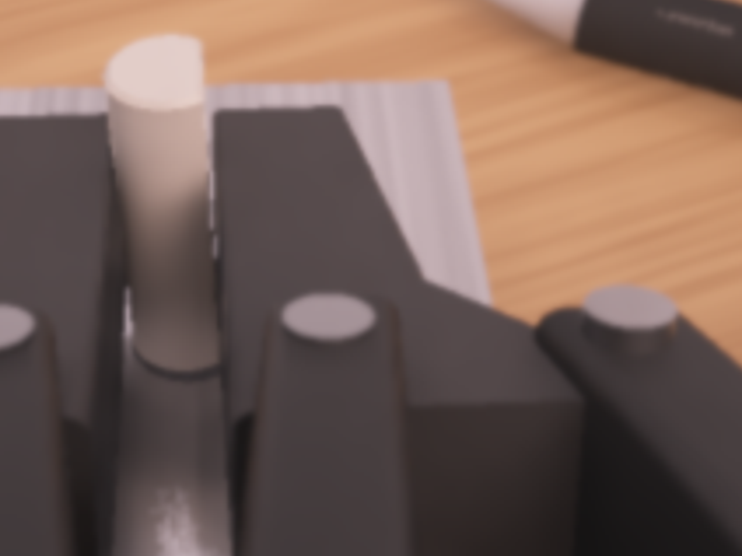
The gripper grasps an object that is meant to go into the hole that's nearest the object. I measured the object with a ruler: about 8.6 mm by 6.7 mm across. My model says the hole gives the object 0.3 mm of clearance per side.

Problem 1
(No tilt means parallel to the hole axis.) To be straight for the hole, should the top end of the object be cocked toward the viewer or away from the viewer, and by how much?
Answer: Toward the viewer, 3°

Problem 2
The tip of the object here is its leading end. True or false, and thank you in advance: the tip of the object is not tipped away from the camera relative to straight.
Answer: True

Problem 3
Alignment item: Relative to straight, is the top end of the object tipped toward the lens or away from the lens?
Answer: The top end is tipped 3° away from the lens.

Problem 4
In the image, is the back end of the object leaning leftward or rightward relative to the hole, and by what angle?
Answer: Leftward, 2°

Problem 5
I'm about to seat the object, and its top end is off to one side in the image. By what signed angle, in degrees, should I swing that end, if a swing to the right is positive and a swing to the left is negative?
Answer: 2°

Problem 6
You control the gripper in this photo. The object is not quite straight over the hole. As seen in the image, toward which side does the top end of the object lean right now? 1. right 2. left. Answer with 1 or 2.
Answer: 2
